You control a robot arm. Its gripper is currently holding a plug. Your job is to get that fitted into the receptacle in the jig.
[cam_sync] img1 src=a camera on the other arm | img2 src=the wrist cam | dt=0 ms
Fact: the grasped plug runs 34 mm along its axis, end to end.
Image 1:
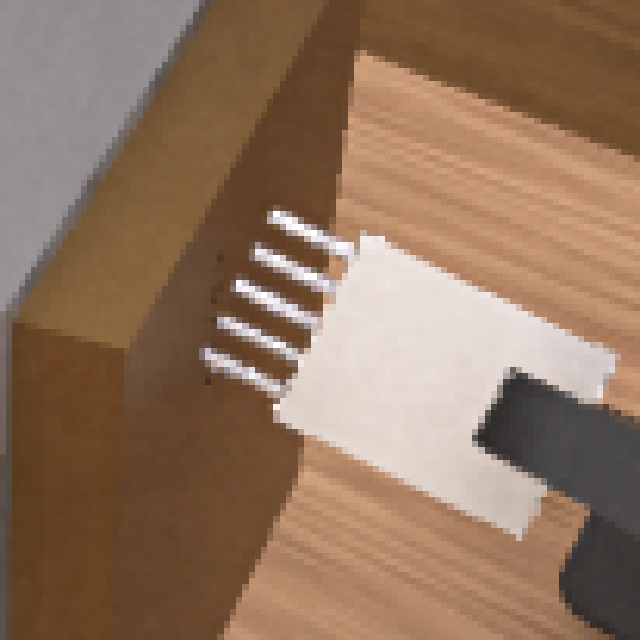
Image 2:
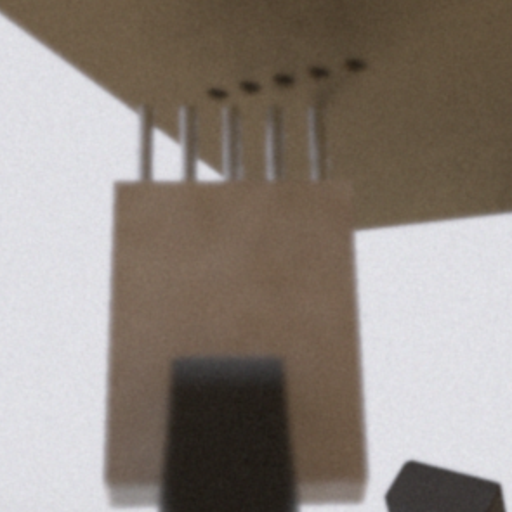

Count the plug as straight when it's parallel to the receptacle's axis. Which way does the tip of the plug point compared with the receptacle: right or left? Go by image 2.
Left

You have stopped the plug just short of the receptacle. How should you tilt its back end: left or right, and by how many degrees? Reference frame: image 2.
Left, 11°

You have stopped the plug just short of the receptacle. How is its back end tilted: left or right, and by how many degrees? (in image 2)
Right, 11°

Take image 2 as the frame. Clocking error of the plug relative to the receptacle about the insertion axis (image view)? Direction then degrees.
CW 38 deg

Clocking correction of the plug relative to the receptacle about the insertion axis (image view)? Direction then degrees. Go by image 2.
CCW 38 deg

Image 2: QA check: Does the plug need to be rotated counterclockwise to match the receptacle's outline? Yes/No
Yes

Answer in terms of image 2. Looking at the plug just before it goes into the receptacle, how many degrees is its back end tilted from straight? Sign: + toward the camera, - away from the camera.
+12°

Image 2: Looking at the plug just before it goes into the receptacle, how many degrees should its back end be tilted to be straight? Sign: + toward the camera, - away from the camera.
-12°

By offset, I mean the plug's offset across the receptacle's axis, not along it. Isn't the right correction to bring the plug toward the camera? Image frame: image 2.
Yes

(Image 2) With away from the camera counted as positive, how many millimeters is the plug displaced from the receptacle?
3.4 mm

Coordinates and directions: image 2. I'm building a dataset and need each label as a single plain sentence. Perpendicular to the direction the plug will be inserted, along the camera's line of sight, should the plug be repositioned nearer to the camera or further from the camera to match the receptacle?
It should be repositioned nearer to the camera.

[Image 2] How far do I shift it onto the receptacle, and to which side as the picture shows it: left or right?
3.6 mm to the right
